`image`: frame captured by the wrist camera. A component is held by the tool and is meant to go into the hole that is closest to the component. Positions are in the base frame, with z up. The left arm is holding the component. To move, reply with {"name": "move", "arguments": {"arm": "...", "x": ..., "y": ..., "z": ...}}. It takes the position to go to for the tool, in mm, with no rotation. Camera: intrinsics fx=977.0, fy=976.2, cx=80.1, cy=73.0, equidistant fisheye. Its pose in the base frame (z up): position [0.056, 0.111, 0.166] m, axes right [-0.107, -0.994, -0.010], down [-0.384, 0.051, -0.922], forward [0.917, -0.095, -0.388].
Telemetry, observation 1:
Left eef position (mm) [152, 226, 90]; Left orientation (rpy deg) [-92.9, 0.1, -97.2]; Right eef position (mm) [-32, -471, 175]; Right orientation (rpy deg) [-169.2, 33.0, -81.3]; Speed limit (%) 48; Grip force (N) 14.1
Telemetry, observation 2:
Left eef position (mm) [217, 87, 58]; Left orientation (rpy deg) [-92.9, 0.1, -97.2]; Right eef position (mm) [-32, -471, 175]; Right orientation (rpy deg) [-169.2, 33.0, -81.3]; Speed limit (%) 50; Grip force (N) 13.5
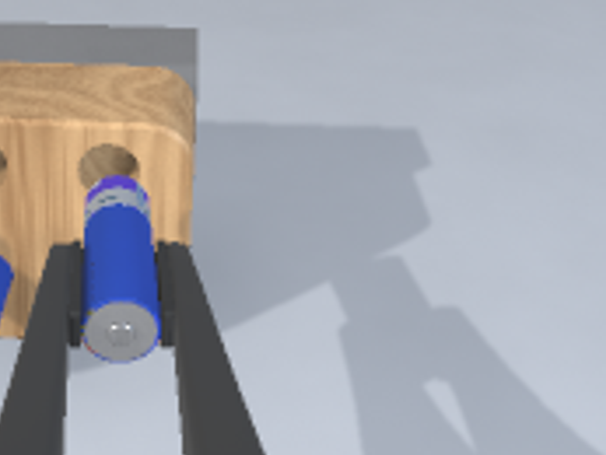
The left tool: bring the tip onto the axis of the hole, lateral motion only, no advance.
{"name": "move", "arguments": {"arm": "left", "x": 218, "y": 90, "z": 57}}

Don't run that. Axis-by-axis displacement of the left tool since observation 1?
[65, -139, -32]

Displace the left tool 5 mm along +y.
{"name": "move", "arguments": {"arm": "left", "x": 217, "y": 92, "z": 58}}

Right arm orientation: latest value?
[-169.2, 33.0, -81.3]
